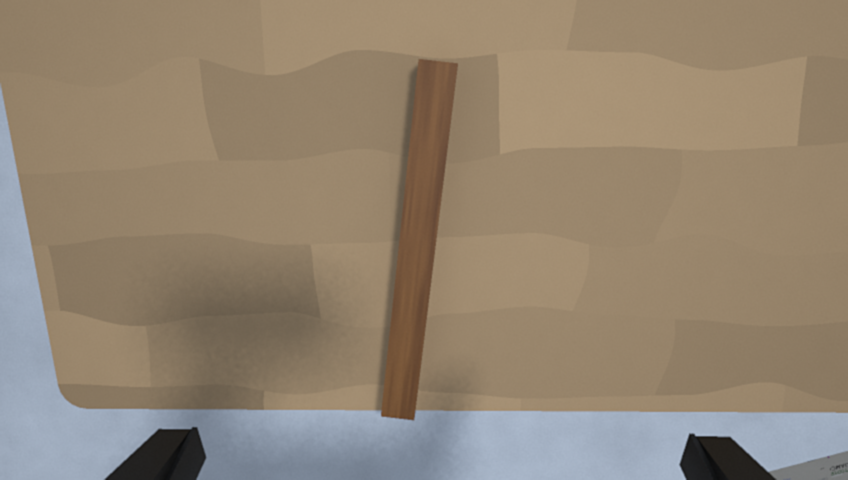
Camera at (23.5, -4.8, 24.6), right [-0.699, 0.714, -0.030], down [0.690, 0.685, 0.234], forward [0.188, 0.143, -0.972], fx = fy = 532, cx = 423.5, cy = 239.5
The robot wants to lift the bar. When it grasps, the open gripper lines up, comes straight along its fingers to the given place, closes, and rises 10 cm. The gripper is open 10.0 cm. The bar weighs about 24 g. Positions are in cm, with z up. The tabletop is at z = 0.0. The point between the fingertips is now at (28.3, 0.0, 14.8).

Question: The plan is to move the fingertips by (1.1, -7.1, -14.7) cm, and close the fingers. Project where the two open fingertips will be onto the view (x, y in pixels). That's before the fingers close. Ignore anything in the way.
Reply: (207, 168) and (422, 167)

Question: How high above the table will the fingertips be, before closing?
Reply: 0.2 cm

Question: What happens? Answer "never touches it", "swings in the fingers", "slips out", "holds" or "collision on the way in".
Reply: collision on the way in
